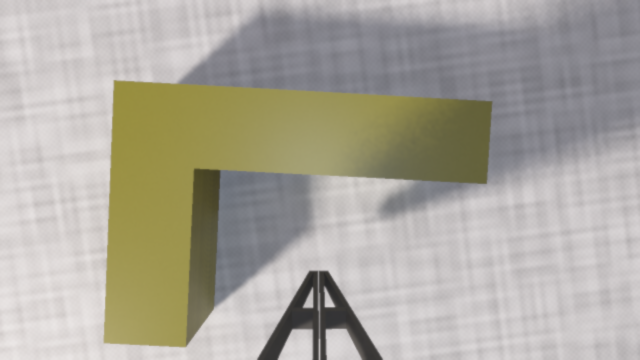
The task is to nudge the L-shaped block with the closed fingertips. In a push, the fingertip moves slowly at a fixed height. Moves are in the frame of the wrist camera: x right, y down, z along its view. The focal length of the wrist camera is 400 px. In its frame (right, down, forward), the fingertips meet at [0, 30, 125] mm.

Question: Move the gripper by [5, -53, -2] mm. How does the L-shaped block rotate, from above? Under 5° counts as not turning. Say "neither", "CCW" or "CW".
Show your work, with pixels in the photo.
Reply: The push goes from [318, 277] to [335, 108].
In the photo, it goes mostly up.
The center of mass is at [259, 172].
The push's line passes right of the center of mass.
Pushing up, right of the center of mass, turns it counterclockwise.
Answer: CCW
